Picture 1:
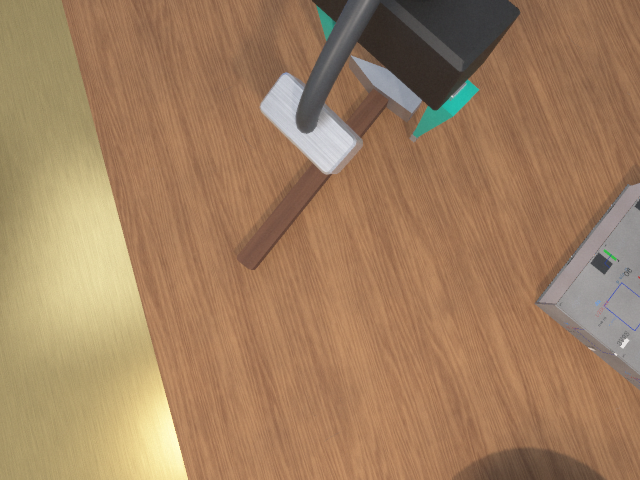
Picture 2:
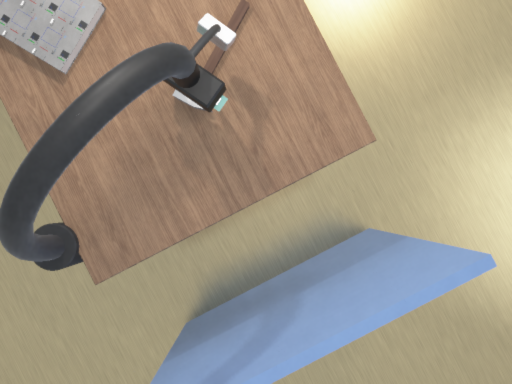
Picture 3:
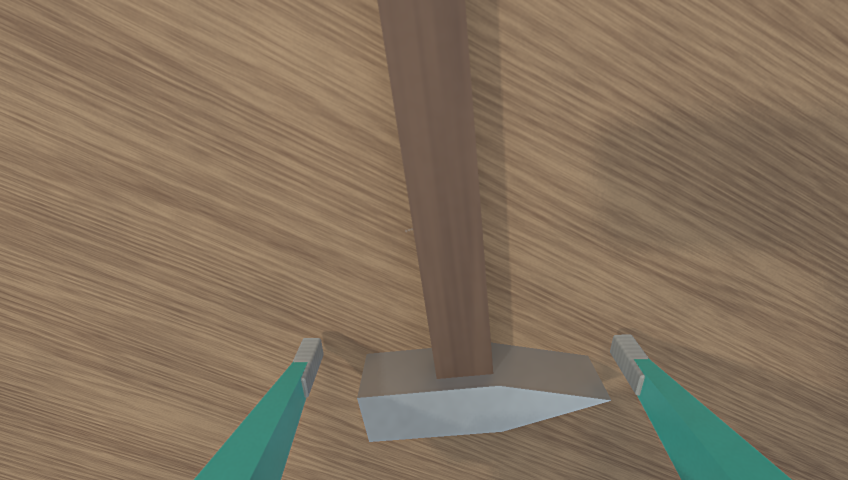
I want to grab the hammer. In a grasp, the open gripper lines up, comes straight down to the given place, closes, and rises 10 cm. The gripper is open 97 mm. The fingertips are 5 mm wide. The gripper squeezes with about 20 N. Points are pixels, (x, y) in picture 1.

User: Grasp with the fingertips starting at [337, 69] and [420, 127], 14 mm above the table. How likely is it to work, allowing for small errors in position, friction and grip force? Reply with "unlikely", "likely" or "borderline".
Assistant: borderline
